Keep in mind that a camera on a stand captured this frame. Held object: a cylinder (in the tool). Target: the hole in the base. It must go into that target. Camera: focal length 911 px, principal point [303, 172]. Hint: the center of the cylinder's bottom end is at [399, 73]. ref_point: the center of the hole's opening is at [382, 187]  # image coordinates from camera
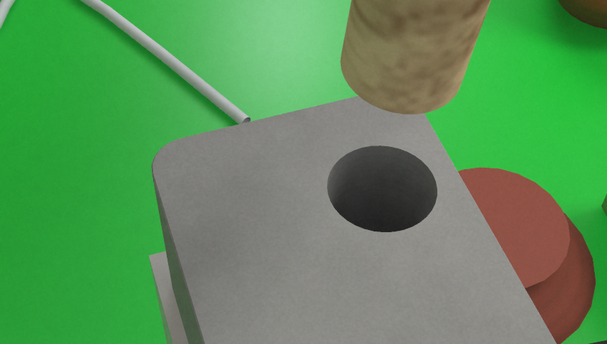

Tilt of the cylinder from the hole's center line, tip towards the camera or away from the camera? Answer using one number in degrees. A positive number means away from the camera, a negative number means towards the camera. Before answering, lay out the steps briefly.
Tip at [399, 73]
10 mm back along its center line: [408, 40]
If it were straight, that would be at [404, 38]
The difference has a component of 1.4 px towards the camera
At about 3.32 px/mm, that's 1.4 / 3.32 = 0.4 mm
Its rear end leans asin(0.4 / 10) = 2° that way, so its tip points away from the camera
=> +2

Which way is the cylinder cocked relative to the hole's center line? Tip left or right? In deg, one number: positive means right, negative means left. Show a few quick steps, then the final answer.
Tip at [399, 73]
10 mm back along its center line: [408, 40]
If it were straight, that would be at [404, 38]
The difference has a component of 4.4 px right
At about 4.93 px/mm, that's 4.4 / 4.93 = 0.9 mm
Its rear end leans asin(0.9 / 10) = 5° that way, so its tip points left
=> -5
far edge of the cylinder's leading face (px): [404, 37]
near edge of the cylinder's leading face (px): [394, 111]
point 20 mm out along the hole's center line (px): [389, 132]
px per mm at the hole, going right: 4.1
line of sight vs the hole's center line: 39 degrees
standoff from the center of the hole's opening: 37.7 mm
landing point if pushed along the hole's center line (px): [384, 184]
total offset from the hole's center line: 1.3 mm
